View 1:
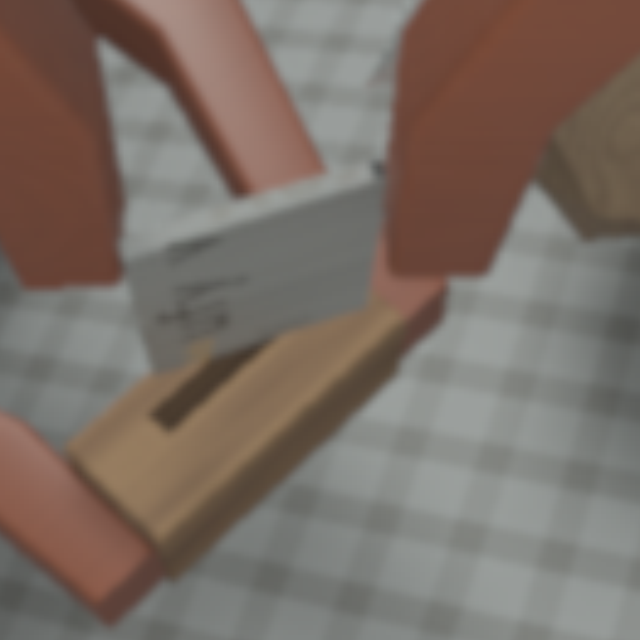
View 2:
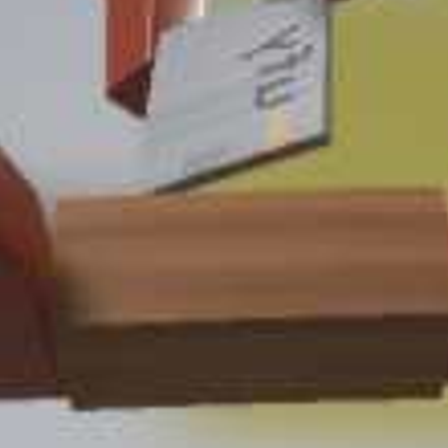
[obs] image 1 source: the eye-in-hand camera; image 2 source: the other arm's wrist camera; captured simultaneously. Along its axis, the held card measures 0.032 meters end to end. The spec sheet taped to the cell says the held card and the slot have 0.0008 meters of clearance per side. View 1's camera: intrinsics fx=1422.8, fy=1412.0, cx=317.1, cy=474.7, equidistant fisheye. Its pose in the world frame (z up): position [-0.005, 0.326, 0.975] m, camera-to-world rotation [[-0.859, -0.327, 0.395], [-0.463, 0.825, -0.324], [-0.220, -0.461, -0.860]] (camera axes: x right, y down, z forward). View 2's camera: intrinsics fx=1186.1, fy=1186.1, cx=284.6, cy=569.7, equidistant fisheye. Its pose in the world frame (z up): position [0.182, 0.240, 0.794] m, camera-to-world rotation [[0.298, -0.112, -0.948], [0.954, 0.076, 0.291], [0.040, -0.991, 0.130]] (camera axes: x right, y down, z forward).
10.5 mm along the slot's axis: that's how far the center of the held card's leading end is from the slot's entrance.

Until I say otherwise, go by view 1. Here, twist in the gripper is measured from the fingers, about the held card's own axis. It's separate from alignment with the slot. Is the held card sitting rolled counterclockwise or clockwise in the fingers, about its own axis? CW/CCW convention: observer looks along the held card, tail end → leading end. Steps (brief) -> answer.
Across its leading end, its midline runs from x=149, y=368 to x=363, y=300
Square in the fingers, that would run from x=144, y=337 to x=369, y=330
So it's rolled about 17° counterclockwise
Answer: Counterclockwise
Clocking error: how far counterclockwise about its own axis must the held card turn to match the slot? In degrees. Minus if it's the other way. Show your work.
Across its leading end, its midline runs from x=149, y=368 to x=363, y=300
Matched to the slot, that would run from x=175, y=409 to x=336, y=261
So it's rolled about 26° clockwise
Answer: 26
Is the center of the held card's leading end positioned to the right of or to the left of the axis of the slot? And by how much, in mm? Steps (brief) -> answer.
Leading end at x=257, y=333, slot at x=239, y=352
Gap along the axis ≈ 10.5 mm
Pushed straight in, it lands at x=259, y=375
Its miss has a component of 18.7 px right
Scale that way ≈ 8.81 px/mm
Offset = 18.7 / 8.81 = 2.1 mm
Answer: 2.1 mm right
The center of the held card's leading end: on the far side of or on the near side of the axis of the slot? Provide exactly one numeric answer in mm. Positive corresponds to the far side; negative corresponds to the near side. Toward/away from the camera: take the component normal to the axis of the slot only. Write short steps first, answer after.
View 1: leading end at x=257, y=333, slot at x=239, y=352
View 2: leading end at x=229, y=171, slot at x=225, y=223
Let g be the gap along the axis, d the offset away from view 1's camera, and s the offset to the right in view 1
s ≈ 2.1 mm
In view 1 it looks 1.8 mm out along the axis: 0.44 g + 0.9 d - 0.01 s = 1.8
In view 2 it looks 5.8 mm out along the axis: 0.78 g + 0.47 d - 0.42 s = 5.8
Solving: g = 10.4 mm, d = -3.1 mm
Answer: -3.1
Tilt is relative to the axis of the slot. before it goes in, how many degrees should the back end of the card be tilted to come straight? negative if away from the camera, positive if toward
-7°
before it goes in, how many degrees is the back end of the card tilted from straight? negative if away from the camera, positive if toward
+7°
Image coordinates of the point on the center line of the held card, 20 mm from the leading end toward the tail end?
x=255, y=260
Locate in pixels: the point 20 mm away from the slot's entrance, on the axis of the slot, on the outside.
x=231, y=266
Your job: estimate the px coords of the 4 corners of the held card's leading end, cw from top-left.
x=146, y=360, x=359, y=291, x=366, y=308, x=152, y=377
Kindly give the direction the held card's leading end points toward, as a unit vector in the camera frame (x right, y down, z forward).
[-0.03, 0.25, 0.97]
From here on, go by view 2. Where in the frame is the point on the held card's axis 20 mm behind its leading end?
x=239, y=62
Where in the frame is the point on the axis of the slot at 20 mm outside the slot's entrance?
x=223, y=89
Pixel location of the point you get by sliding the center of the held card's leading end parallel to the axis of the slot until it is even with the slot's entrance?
x=230, y=244
